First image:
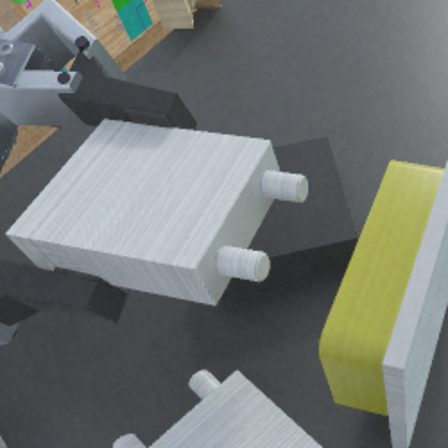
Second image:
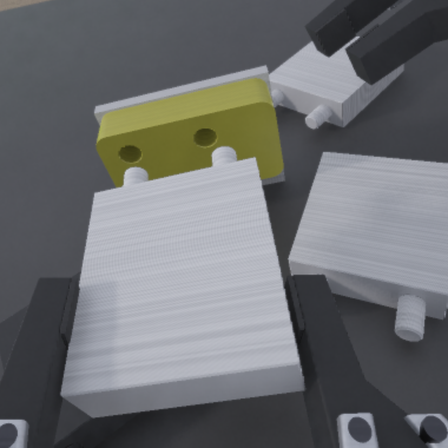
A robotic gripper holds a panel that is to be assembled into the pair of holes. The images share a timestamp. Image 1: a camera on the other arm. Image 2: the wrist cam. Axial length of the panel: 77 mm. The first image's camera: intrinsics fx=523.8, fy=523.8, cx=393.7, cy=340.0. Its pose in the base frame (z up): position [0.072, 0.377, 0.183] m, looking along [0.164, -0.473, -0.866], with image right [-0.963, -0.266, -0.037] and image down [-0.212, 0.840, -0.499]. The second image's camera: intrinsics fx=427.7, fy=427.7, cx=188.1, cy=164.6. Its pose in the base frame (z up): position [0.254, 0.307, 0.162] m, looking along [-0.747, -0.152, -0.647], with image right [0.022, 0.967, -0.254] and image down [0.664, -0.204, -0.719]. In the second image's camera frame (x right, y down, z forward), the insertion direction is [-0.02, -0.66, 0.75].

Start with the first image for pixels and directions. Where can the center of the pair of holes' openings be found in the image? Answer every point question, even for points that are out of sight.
(370, 242)
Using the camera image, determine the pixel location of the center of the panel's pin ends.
(284, 226)
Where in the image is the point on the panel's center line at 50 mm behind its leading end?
(143, 203)
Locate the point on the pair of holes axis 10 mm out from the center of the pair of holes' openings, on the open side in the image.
(341, 237)
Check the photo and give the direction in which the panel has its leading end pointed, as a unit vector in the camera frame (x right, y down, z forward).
[0.96, 0.19, -0.20]
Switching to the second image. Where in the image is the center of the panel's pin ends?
(179, 164)
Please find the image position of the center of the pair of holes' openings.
(167, 146)
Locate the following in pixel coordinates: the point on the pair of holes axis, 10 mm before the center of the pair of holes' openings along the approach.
(167, 162)
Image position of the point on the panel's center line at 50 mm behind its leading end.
(182, 288)
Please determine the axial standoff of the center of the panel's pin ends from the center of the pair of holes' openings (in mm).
24.5 mm
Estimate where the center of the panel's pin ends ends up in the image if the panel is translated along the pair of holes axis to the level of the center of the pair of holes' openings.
(178, 124)
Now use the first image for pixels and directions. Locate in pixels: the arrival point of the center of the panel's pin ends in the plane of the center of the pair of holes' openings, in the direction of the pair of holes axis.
(360, 240)
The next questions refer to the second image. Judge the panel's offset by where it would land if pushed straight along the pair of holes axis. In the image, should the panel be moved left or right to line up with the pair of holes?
Left
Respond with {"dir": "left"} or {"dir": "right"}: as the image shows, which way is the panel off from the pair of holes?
{"dir": "right"}
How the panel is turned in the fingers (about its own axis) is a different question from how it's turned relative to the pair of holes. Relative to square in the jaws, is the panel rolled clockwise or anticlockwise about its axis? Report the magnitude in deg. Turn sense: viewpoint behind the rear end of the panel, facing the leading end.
anticlockwise, 16°
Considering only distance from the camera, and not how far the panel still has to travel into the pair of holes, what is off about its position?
It is too close to the camera
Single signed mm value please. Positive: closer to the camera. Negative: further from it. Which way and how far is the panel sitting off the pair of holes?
11.5
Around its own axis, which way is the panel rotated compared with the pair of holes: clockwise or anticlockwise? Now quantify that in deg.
anticlockwise, 1°
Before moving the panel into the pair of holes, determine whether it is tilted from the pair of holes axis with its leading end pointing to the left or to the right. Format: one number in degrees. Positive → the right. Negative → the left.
-1
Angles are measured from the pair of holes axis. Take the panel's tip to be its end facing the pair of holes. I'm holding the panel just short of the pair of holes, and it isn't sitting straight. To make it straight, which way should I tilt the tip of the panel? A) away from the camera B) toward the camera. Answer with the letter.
A
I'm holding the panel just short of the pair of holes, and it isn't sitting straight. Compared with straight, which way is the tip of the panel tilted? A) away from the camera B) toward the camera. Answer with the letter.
B
